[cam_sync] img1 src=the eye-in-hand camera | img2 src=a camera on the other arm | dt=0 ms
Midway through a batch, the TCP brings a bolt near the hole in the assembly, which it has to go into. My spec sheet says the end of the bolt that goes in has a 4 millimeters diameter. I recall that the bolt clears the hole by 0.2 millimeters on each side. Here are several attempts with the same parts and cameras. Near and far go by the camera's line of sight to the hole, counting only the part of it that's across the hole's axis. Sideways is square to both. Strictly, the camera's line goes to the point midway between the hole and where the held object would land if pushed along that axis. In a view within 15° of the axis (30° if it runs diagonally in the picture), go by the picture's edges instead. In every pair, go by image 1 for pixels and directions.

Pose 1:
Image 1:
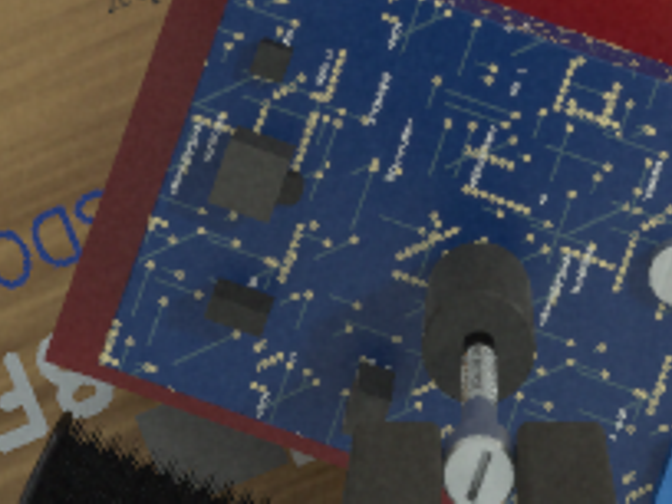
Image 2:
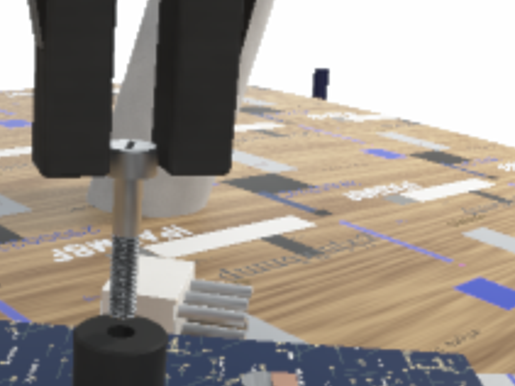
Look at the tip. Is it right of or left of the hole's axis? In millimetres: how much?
0.0 mm
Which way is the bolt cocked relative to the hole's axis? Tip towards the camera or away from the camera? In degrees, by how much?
0°
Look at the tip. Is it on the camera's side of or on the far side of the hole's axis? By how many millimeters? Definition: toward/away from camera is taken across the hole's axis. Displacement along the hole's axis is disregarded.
0.1 mm to the far side

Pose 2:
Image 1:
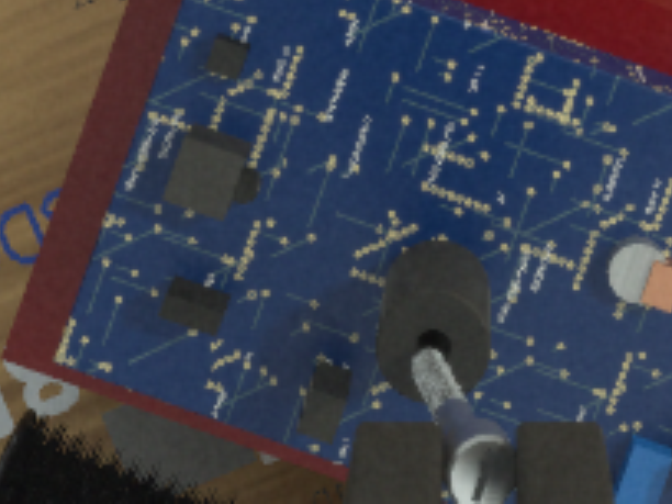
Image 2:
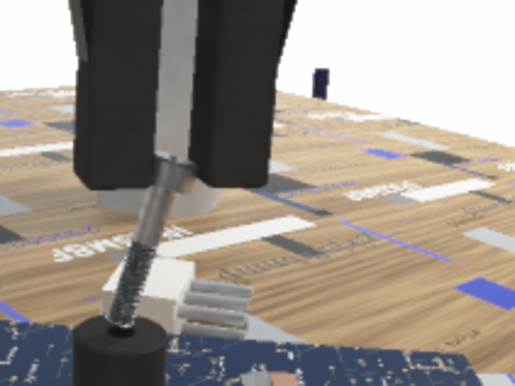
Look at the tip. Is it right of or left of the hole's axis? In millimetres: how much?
0.5 mm left
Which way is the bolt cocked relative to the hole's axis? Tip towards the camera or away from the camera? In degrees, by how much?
1° away
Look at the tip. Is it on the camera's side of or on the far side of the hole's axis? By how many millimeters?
1.0 mm to the far side

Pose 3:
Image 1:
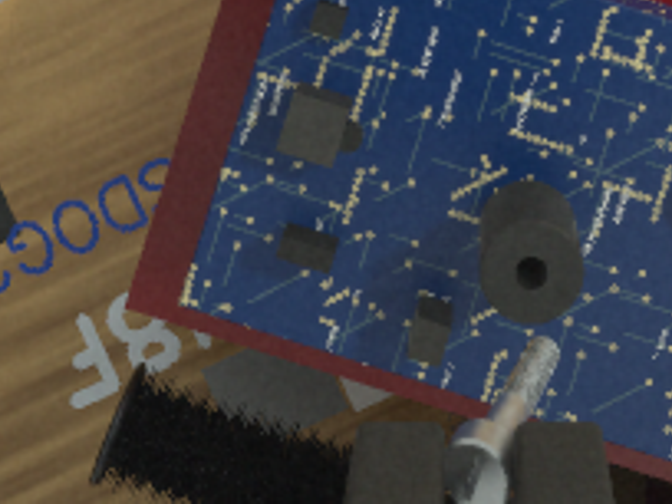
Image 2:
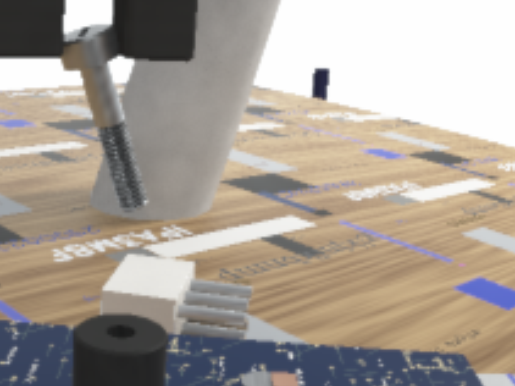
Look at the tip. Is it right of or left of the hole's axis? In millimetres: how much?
0.5 mm right
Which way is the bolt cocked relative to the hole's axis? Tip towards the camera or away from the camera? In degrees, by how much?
3° towards
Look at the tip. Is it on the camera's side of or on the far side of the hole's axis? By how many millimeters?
1.3 mm to the far side

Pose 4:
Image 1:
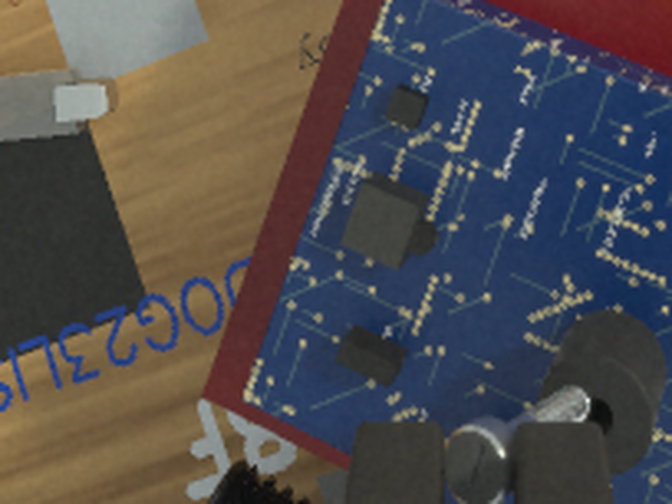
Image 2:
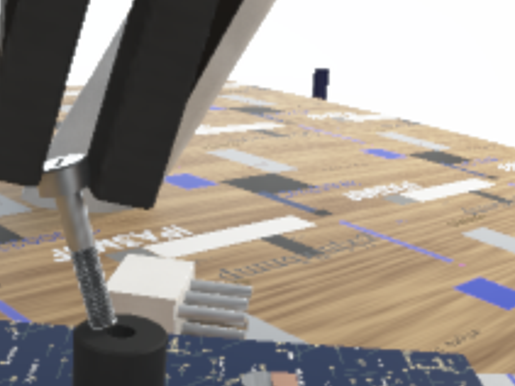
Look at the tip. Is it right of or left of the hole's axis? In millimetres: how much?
2.6 mm left
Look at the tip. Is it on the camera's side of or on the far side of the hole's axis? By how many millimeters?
0.7 mm to the camera's side

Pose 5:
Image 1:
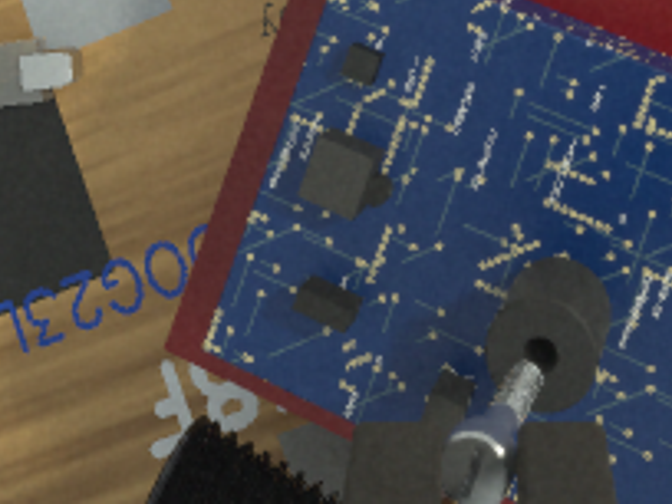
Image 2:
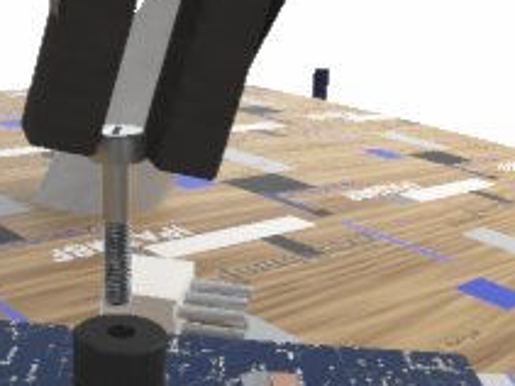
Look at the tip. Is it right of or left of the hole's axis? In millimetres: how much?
0.5 mm left
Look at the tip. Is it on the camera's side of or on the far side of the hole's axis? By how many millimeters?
1.0 mm to the far side

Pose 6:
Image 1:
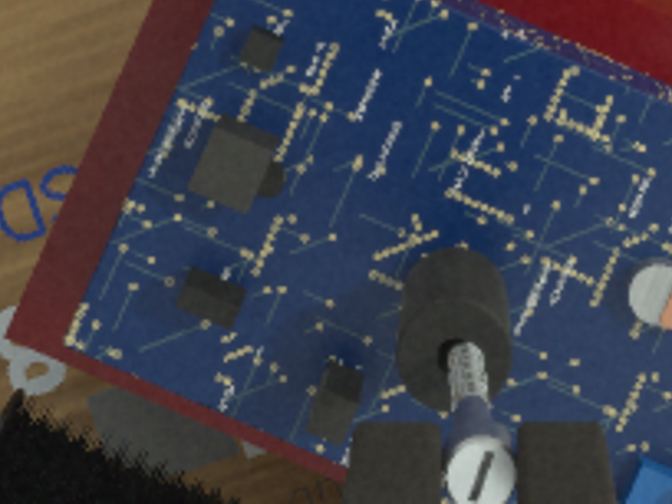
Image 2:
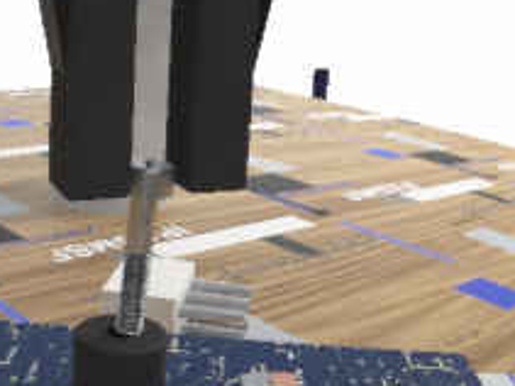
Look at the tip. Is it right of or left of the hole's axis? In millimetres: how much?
1.2 mm right
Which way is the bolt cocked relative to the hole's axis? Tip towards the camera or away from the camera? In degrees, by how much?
1° towards
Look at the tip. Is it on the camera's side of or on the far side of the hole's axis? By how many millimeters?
0.1 mm to the far side
